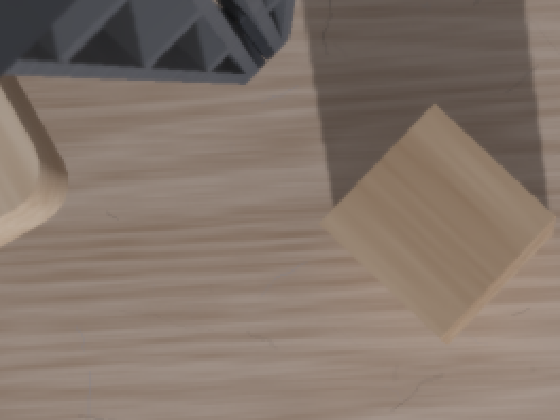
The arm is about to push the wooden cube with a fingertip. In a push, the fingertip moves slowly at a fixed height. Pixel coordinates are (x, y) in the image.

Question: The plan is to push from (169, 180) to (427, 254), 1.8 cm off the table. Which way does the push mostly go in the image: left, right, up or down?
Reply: right

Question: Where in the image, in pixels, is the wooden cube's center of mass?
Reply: (441, 229)

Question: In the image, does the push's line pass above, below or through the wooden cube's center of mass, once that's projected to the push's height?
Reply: Below it

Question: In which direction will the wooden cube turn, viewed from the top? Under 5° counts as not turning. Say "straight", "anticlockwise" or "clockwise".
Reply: anticlockwise
